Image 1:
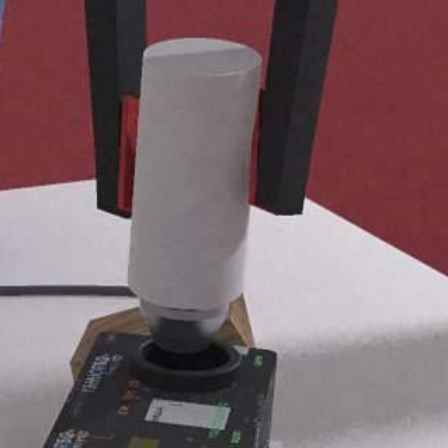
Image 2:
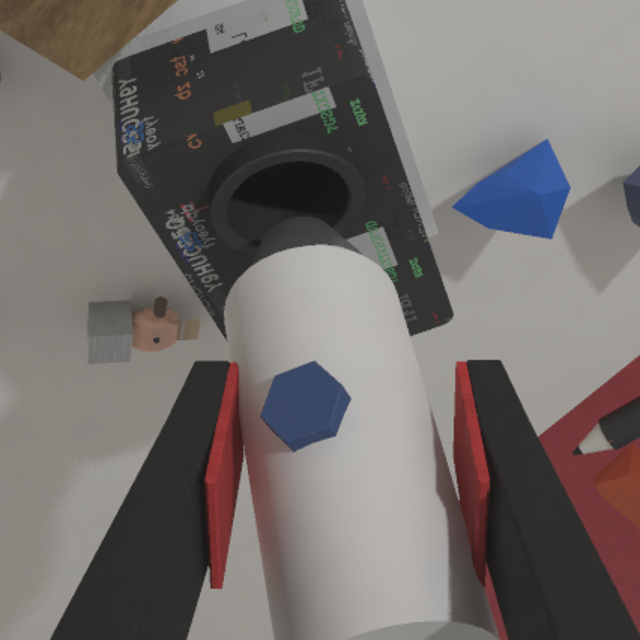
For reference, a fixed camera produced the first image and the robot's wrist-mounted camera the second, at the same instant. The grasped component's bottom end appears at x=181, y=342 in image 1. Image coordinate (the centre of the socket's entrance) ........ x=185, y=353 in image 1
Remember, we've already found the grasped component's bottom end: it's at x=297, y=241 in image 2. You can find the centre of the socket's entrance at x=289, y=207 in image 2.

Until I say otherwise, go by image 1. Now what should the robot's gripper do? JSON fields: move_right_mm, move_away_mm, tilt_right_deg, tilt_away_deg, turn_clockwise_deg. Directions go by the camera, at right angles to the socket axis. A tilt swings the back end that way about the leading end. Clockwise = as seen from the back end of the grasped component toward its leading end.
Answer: {"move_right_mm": 1.3, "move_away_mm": 5.0, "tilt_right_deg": 0, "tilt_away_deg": 0, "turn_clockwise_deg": 0}
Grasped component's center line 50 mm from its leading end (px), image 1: x=193, y=178
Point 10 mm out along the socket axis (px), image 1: x=187, y=321
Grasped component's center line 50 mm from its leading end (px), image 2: x=346, y=459
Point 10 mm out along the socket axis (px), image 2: x=297, y=243
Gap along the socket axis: 5.2 mm
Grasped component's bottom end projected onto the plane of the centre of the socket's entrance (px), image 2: x=293, y=223
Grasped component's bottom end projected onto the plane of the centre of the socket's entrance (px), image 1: x=180, y=359
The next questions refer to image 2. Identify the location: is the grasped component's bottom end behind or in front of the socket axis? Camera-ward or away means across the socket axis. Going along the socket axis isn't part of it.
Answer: Behind
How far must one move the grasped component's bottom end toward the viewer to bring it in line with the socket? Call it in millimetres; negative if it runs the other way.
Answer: 5.2
